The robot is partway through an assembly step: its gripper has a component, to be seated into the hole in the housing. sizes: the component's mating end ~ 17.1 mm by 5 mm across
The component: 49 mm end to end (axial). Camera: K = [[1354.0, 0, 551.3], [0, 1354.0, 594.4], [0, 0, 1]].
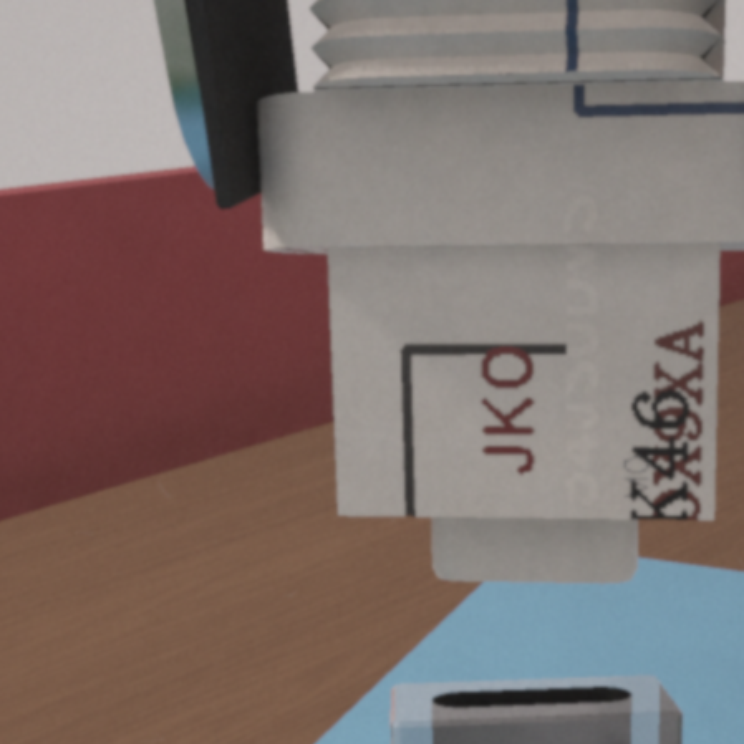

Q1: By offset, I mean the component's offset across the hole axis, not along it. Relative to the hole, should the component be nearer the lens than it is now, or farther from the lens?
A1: Farther
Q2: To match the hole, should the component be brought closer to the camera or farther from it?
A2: Farther
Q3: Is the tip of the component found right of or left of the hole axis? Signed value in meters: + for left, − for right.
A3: 0.000
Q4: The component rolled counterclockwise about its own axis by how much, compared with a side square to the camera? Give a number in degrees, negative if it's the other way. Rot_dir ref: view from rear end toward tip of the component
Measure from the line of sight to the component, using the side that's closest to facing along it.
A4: -8
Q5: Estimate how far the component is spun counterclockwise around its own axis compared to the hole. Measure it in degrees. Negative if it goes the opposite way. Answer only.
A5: -13
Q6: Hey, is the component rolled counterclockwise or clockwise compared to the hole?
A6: Clockwise
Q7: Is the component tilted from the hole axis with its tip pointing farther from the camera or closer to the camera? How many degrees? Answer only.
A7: 0°
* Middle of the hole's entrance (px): [532, 696]
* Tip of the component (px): [534, 576]
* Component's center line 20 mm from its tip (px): [532, 331]
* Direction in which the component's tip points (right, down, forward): [0.01, 0.98, 0.21]
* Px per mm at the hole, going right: 11.6
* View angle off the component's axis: 79°
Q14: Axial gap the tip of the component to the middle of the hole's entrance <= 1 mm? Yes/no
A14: No
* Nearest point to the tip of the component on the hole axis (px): [531, 572]
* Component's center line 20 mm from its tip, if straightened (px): [532, 331]
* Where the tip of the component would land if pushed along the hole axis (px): [535, 703]
